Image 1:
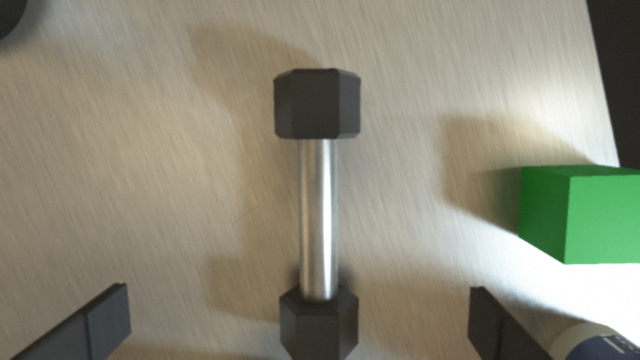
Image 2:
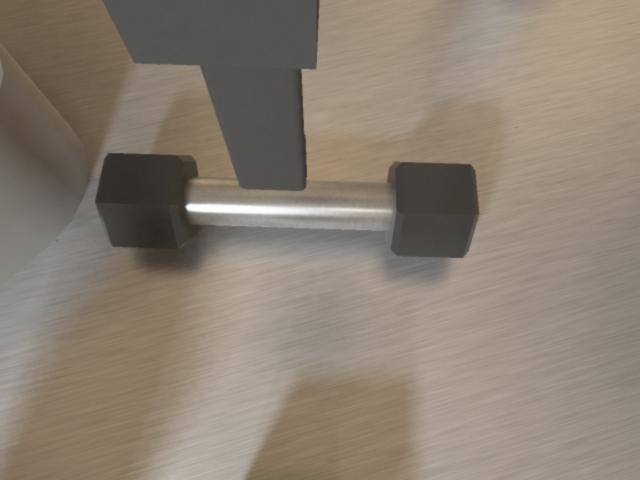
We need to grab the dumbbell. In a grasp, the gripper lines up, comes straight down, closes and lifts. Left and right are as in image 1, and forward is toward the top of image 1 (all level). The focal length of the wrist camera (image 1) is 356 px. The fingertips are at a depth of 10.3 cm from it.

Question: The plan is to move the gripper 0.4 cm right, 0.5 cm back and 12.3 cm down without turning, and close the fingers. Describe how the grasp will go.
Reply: It's held firmly, and lifts cleanly.

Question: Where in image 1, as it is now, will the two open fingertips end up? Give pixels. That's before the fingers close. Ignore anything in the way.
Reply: (244, 216) and (398, 217)
